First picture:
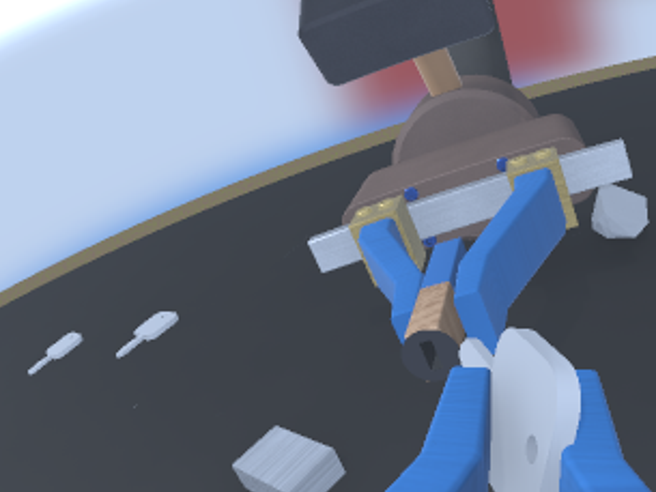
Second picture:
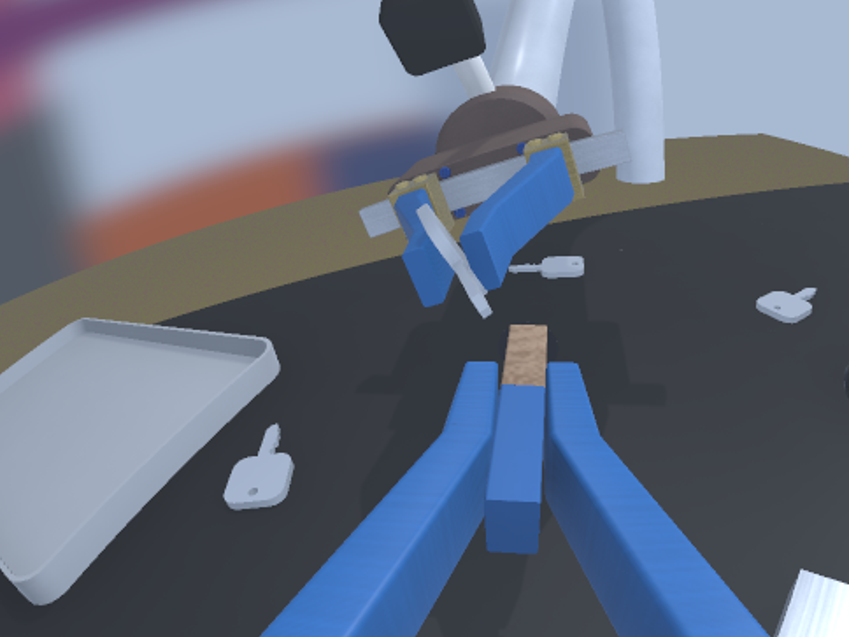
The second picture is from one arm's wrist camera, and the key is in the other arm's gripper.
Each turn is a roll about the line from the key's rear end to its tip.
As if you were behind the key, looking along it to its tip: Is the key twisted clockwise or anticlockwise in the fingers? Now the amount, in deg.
10 degrees clockwise

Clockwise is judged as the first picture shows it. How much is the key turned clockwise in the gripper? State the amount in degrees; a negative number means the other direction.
10

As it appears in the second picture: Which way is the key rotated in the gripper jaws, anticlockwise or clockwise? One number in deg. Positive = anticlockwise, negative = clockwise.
10
